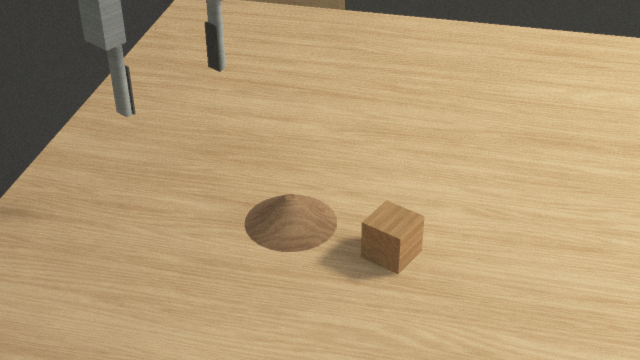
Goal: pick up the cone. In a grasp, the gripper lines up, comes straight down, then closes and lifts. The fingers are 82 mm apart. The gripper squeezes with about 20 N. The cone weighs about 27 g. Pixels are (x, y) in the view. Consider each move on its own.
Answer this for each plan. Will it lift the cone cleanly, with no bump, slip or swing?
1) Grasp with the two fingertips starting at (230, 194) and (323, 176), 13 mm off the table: No.
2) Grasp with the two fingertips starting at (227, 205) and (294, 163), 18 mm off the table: No.
